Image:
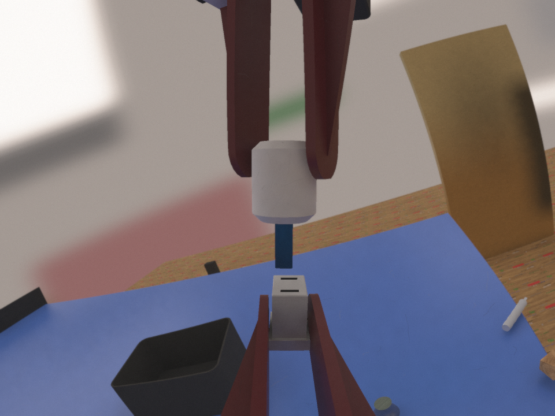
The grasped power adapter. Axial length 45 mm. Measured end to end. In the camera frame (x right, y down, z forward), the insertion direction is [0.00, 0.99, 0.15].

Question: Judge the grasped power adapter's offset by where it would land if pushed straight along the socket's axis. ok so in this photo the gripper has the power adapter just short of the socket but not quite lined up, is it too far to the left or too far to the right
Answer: too far to the left
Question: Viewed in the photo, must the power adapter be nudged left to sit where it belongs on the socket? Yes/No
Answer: No
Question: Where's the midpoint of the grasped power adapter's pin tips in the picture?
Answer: (284, 262)
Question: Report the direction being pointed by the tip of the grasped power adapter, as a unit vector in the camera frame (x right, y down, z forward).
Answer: [0.00, 0.99, 0.15]
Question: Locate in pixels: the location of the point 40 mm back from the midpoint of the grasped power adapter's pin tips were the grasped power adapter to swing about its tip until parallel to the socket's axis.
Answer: (284, 156)
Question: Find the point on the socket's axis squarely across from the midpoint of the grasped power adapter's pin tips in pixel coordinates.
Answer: (289, 261)
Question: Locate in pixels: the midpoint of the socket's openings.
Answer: (289, 284)
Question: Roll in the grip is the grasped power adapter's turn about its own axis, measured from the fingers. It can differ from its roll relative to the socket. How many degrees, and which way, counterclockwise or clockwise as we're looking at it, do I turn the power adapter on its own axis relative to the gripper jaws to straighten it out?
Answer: 26 degrees clockwise
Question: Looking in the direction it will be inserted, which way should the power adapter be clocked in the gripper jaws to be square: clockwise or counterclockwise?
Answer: Clockwise
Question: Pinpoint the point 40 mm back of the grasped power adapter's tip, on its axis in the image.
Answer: (284, 156)
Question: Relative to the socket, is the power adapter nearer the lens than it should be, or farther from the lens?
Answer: Nearer
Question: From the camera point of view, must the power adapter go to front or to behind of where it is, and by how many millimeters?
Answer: To behind, 1.6 mm
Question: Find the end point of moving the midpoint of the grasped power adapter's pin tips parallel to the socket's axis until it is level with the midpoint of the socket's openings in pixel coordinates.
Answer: (284, 285)
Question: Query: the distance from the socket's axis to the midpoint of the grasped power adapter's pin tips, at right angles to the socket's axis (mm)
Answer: 2.6 mm
